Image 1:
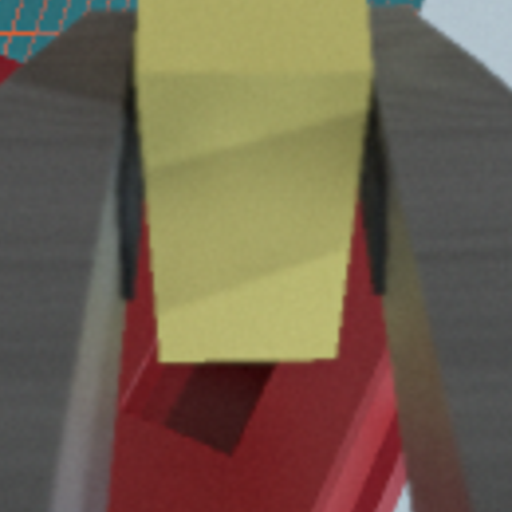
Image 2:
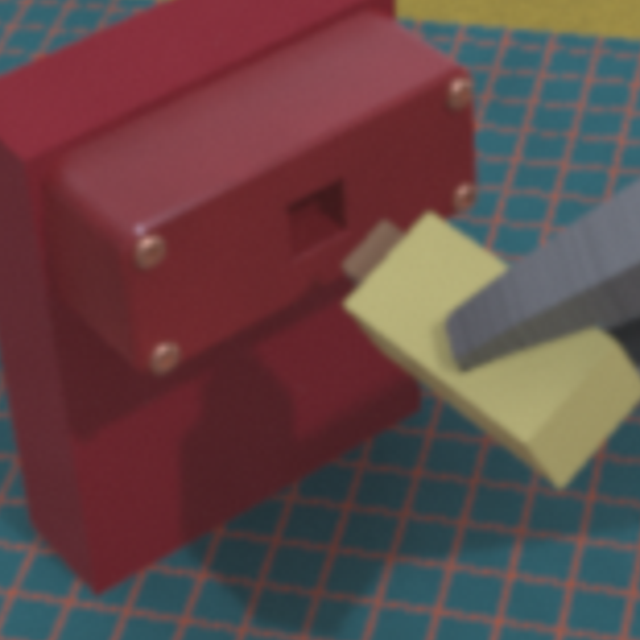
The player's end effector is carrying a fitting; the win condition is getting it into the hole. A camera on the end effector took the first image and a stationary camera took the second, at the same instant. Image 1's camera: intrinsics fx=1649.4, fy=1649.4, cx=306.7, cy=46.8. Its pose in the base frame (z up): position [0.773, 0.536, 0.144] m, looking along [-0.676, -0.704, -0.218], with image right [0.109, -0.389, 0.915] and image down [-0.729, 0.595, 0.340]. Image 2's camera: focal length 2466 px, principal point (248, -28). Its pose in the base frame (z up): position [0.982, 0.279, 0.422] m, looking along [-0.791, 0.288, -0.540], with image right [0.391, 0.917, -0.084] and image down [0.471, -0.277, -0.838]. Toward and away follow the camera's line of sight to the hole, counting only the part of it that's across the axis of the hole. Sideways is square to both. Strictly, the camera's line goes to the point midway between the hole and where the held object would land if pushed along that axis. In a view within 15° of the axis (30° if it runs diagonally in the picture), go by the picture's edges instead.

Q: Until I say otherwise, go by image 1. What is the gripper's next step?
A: Turn the fitting 25.9° clockwise, as seen from its rear end. Move the fitting 5.5 mm to the left. Then slide it straight in.
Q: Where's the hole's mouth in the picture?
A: (201, 379)
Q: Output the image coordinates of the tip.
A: (245, 291)
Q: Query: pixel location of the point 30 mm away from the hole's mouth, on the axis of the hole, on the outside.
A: (193, 260)
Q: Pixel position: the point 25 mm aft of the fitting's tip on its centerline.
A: (247, 177)
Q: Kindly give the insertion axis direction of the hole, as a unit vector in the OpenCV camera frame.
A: [-0.02, 0.59, 0.81]
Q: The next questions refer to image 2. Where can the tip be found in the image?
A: (374, 258)
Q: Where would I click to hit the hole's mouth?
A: (318, 219)
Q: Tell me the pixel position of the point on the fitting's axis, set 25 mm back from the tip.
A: (456, 318)
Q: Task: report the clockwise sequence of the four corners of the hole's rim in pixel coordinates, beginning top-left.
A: (288, 206), (343, 178), (347, 231), (293, 260)
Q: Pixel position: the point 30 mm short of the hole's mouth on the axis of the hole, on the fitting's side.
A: (408, 291)
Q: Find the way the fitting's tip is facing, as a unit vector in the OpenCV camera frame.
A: [-0.59, -0.38, 0.72]
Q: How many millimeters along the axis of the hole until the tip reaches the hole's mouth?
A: 22.5 mm
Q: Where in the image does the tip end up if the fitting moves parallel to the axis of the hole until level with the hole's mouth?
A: (307, 205)
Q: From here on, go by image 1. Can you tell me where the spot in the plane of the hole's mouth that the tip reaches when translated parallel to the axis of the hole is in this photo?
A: (246, 377)
